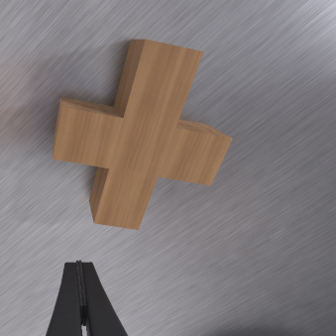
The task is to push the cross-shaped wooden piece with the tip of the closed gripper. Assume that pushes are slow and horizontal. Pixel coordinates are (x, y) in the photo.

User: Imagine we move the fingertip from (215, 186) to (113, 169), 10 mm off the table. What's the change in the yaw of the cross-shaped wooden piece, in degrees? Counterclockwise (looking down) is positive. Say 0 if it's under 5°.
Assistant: -21
